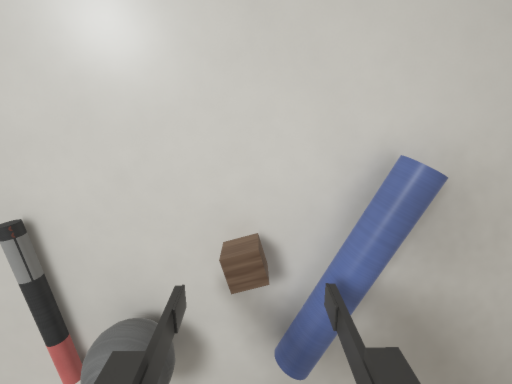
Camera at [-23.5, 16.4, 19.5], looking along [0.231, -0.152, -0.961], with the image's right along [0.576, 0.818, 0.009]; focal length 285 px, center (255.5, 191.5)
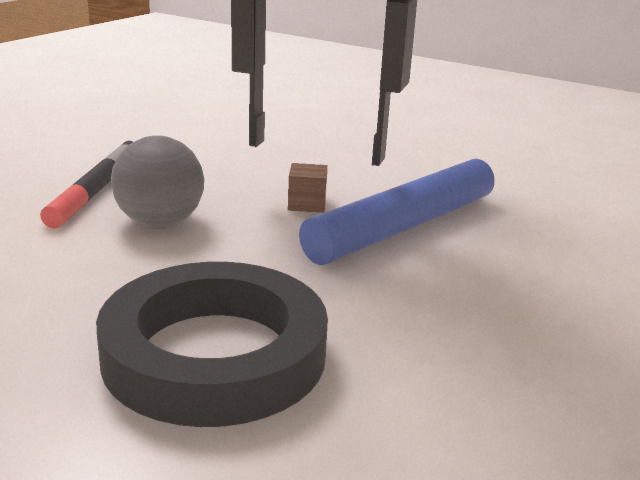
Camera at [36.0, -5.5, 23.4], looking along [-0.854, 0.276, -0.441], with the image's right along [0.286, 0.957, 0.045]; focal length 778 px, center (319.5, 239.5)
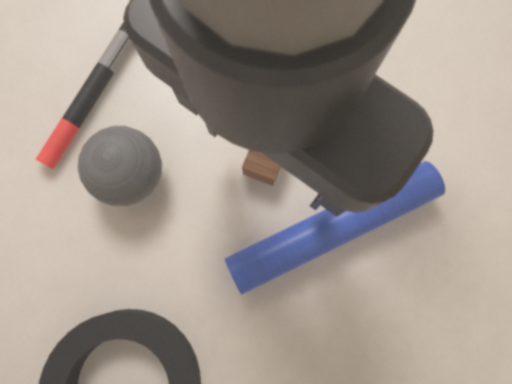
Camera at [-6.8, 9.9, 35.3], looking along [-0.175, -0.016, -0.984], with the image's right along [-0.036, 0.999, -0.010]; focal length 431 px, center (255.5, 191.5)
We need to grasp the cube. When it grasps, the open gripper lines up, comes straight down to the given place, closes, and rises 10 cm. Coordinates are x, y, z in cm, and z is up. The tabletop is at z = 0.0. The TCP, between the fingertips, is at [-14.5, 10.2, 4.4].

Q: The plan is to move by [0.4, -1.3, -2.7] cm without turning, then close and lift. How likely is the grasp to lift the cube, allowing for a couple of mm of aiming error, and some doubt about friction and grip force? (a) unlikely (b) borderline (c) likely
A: b
